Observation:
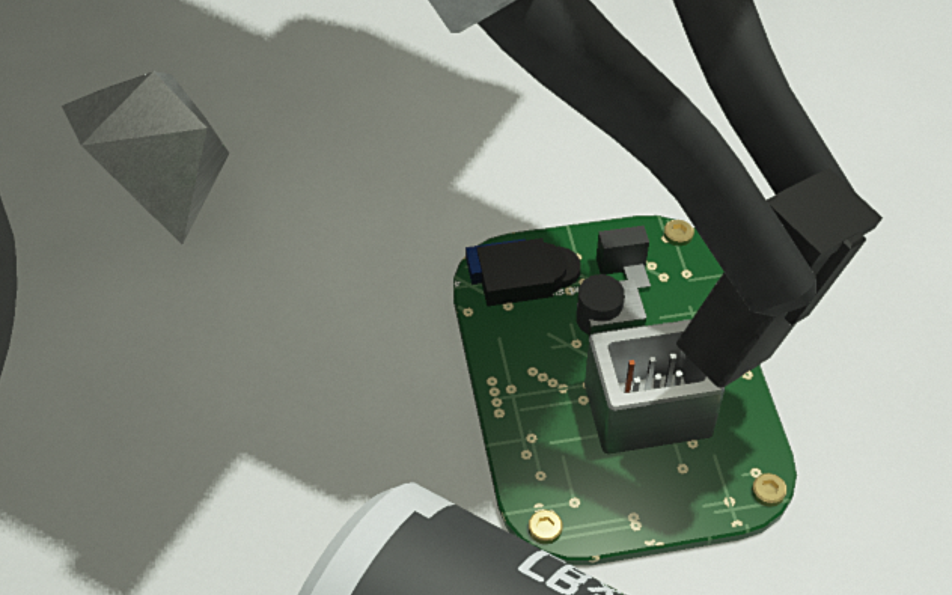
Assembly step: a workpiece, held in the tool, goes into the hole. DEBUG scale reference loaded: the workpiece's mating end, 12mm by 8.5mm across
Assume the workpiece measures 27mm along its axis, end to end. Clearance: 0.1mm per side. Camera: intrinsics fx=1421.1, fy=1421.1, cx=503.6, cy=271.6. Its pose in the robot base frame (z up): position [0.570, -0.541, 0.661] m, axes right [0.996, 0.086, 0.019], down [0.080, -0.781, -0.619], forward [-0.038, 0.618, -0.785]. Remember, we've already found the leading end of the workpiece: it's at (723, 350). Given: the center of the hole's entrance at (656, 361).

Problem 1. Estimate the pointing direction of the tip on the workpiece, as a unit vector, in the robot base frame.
[-0.31, -0.11, -0.95]
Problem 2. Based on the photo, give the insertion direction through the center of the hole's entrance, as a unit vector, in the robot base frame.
[0.00, 0.00, -1.00]
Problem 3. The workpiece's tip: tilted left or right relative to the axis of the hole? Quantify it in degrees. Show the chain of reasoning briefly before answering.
Tip at (723, 350)
20 mm back along its center line: (796, 249)
If it were straight, that would be at (747, 253)
The difference has a component of 48.2 px right
At about 8.5 px/mm, that's 48.2 / 8.5 = 5.7 mm
Its upper end leans asin(5.7 / 20) = 17° that way, so its tip points left
So: Left, 17°
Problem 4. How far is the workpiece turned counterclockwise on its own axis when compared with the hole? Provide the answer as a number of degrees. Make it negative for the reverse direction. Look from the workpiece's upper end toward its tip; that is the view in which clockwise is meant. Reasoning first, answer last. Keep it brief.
Across its tip, its midline runs from (701, 327) to (746, 374)
Matched to the hole, that would run from (714, 325) to (733, 377)
So it's rolled about 31° counterclockwise
So: 31
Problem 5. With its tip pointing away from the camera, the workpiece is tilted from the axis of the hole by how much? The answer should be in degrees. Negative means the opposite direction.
-10
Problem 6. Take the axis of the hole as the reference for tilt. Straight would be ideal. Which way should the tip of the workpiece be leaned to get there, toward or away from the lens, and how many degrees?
Away from the lens, 10°
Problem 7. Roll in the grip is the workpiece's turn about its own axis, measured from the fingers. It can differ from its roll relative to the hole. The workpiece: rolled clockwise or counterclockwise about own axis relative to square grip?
Clockwise
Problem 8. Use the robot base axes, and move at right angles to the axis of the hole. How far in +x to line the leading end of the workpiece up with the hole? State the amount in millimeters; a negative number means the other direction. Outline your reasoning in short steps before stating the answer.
Move right ≈ -8.4 mm, along [0.99, -0.16, 0.00]
Move away from the camera ≈ 3.9 mm, along [0.16, 0.99, 0.00]
x: -8.4 × 0.99 + 3.9 × 0.16 = -7.7 mm
So: -7.7
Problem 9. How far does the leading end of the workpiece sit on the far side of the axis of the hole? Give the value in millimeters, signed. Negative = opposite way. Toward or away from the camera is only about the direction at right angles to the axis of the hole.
-3.9
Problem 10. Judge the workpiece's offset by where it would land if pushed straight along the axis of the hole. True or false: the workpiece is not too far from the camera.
True
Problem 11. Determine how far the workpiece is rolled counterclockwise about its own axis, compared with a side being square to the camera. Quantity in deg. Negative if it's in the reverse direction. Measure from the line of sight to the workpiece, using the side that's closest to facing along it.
-16
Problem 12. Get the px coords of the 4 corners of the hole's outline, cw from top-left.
(606, 342), (690, 330), (707, 381), (621, 394)
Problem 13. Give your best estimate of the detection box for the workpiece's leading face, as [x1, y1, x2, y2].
[672, 312, 773, 391]
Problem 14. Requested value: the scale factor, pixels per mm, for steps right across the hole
7.3
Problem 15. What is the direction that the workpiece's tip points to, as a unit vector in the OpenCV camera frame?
[-0.33, 0.65, 0.68]
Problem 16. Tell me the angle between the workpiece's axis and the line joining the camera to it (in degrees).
49°
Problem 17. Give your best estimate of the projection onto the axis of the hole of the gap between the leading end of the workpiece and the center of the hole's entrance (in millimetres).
11.2 mm
